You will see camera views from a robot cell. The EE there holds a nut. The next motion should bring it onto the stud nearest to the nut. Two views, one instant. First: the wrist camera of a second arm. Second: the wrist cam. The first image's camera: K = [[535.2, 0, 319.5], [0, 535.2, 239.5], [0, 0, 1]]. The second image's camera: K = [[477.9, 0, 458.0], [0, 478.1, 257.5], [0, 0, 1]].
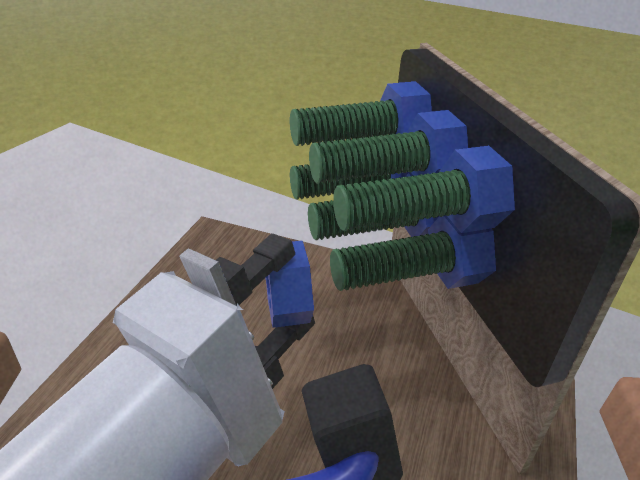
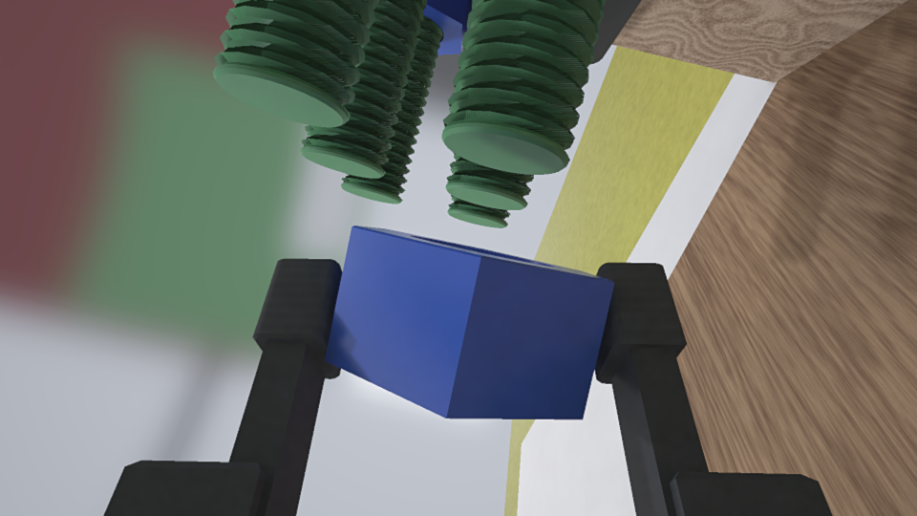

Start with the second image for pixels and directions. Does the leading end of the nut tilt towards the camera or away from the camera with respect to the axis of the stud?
Towards

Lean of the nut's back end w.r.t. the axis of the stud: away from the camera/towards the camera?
Away

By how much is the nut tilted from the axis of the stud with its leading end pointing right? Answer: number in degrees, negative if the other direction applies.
-1

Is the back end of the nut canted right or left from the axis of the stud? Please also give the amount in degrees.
Right, 1 degree

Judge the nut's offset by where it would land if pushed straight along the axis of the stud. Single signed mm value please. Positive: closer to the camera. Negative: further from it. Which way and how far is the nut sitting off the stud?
5.2

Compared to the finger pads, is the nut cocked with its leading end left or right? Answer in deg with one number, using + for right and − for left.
11
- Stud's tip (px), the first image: (335, 270)
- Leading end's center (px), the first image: (306, 281)
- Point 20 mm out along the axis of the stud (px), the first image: (300, 276)
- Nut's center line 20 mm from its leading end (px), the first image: (269, 286)
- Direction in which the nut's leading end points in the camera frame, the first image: [0.98, -0.11, 0.16]
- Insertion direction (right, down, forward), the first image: [0.96, -0.15, 0.25]
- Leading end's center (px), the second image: (482, 250)
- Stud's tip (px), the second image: (503, 155)
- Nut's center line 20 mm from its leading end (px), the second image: (457, 367)
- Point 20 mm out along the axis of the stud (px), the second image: (477, 264)
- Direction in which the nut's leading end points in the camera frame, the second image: [0.21, -0.98, -0.05]
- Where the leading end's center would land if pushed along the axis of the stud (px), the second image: (506, 147)
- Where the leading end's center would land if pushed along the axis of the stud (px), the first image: (338, 276)

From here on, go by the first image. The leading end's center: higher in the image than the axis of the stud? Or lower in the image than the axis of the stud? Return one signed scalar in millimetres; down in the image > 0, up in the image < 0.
3.5

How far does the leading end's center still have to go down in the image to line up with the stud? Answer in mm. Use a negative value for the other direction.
-3.5
